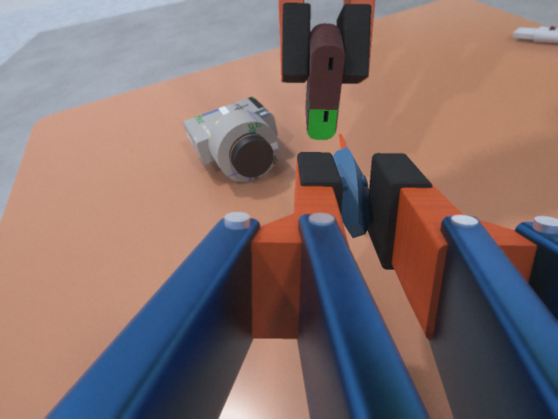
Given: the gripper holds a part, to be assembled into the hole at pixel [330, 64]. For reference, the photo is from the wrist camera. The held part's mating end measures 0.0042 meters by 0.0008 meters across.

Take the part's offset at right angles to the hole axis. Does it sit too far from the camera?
Yes.
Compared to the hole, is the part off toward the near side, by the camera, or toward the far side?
Toward the far side, 11.7 mm.
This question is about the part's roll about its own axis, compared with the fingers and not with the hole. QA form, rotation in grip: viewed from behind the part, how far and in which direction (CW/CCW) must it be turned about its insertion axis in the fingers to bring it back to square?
29° CW
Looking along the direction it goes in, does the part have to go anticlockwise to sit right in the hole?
No
